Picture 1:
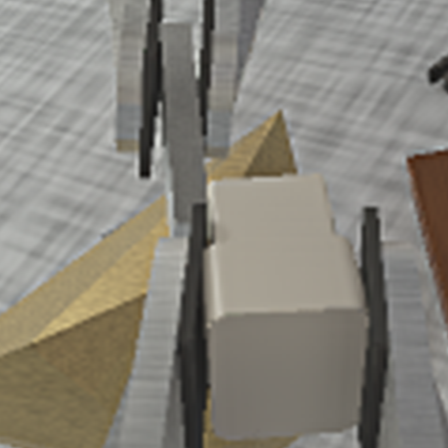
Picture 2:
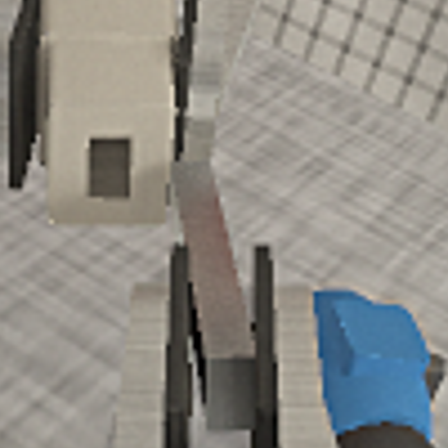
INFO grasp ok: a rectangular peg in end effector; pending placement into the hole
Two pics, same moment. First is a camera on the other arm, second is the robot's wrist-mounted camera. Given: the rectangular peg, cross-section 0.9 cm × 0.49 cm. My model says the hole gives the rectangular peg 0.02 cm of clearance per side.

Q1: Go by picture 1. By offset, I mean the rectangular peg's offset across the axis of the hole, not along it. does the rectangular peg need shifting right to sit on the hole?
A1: yes
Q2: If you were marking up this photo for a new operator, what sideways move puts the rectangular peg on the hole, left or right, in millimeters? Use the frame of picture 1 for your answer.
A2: Right, 10.3 mm
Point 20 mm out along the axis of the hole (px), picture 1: [252, 142]
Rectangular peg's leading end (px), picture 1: [190, 244]
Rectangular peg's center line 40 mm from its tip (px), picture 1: [174, 48]
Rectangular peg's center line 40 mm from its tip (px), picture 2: [230, 388]
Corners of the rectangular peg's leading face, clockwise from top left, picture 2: [169, 162], [209, 159], [211, 223], [172, 226]
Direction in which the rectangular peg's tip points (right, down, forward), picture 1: [0.09, 0.78, -0.62]
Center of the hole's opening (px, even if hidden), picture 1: [266, 231]
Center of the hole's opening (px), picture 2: [109, 168]
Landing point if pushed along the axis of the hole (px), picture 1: [191, 250]
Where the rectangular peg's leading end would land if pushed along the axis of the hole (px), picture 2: [189, 187]
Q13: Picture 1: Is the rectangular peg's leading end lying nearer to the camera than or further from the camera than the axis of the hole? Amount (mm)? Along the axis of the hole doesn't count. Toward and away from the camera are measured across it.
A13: Further, 2.0 mm
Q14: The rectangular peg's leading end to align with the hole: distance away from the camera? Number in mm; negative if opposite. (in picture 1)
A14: -2.0
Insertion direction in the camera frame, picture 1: [0.07, 0.66, -0.74]
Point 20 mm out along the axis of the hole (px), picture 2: [113, 276]
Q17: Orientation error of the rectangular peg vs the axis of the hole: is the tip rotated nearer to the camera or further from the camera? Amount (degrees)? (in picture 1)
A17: Further, 10°
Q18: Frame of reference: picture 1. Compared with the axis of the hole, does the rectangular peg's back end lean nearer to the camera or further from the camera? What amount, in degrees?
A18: Nearer, 10°
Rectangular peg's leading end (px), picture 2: [190, 193]
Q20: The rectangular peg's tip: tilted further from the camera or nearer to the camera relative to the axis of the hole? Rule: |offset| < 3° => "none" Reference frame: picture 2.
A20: Further
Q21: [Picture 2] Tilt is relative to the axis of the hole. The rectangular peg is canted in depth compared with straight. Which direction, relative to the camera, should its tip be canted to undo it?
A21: Toward the camera
